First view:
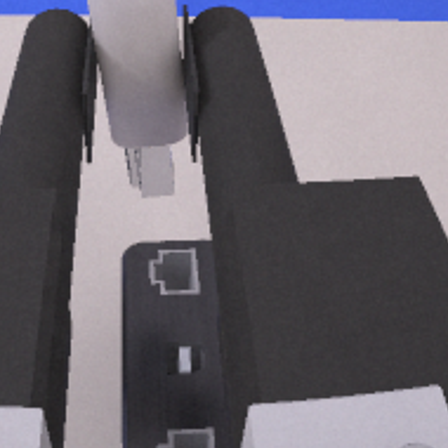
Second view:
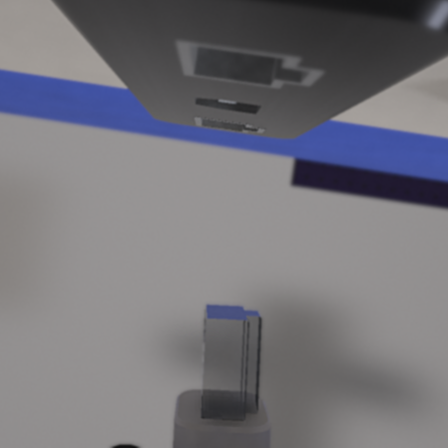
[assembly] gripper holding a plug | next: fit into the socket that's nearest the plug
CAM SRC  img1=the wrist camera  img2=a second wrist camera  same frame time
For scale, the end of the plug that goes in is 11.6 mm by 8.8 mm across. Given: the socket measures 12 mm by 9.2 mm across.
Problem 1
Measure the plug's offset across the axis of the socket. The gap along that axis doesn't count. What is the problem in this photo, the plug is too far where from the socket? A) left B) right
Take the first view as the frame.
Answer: A
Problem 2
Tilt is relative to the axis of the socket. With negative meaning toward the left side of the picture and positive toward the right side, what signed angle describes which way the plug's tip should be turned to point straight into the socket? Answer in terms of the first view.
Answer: -6°
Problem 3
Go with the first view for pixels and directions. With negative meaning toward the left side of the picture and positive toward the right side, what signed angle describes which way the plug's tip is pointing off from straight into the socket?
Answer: +6°
